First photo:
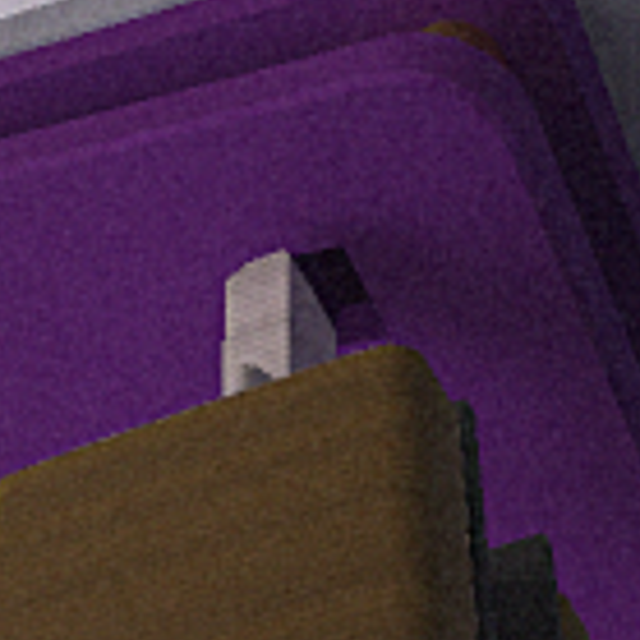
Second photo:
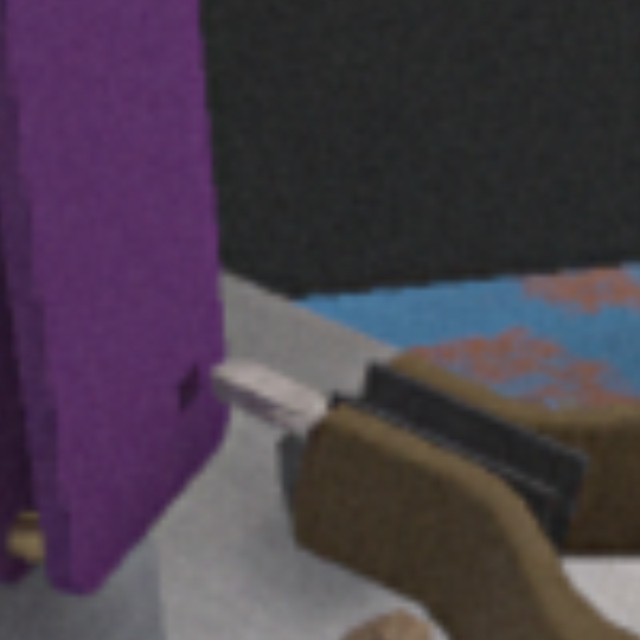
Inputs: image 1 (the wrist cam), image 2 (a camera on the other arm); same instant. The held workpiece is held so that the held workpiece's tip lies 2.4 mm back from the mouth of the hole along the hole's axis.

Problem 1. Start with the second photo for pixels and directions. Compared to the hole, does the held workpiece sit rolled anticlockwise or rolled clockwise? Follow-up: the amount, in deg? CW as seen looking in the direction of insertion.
1° clockwise

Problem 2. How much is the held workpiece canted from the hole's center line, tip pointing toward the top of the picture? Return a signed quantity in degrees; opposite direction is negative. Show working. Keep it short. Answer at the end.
Tip at (219, 373)
10 mm back along its center line: (291, 407)
If it were straight, that would be at (298, 382)
The difference has a component of 24.9 px toward the bottom of the picture
At about 8.57 px/mm, that's 24.9 / 8.57 = 2.9 mm
Its back end leans asin(2.9 / 10) = 17° that way, so its tip points toward the top of the picture
Final answer: 17

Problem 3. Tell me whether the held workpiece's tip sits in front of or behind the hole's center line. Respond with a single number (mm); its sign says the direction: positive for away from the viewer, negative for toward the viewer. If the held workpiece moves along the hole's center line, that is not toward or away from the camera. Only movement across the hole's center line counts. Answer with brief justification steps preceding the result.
The second photo: tip at (219, 373), hole at (188, 387)
The first photo: tip at (282, 280), hole at (333, 299)
Let g be the gap along the axis, d the offset away from the second photo's camera, and s the offset downward in the second photo
s ≈ -2.1 mm
In the second photo it looks 3.3 mm out along the axis: 0.91 g + 0.41 d = 3.3
In the first photo it looks 0.2 mm out along the axis: 0.7 g - 0.7 d - 0.17 s = 0.2
Solving: g = 2.4 mm, d = 2.7 mm
Final answer: 2.7
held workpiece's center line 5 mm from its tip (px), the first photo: (281, 353)
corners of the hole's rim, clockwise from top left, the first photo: (273, 259), (342, 245), (391, 337), (324, 348)
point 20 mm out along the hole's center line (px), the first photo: (206, 601)
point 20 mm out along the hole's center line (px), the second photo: (349, 406)
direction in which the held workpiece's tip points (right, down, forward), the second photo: [-0.89, -0.38, 0.25]
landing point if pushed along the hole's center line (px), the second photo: (200, 371)
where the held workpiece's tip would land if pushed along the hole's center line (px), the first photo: (296, 249)

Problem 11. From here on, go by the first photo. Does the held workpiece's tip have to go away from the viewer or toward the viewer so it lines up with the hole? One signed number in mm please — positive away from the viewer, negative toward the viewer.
2.0

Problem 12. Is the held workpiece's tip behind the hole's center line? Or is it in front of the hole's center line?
in front
